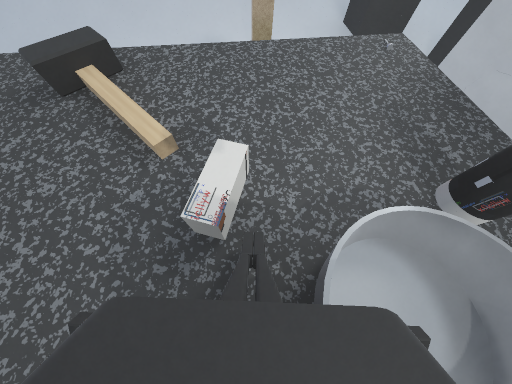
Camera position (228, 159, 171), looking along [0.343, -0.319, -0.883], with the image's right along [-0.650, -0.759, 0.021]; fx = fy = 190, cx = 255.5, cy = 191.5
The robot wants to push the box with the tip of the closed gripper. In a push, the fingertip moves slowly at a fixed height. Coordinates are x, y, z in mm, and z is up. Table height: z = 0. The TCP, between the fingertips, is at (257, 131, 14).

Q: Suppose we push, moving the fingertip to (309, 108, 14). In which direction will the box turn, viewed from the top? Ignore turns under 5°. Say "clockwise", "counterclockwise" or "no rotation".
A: counterclockwise
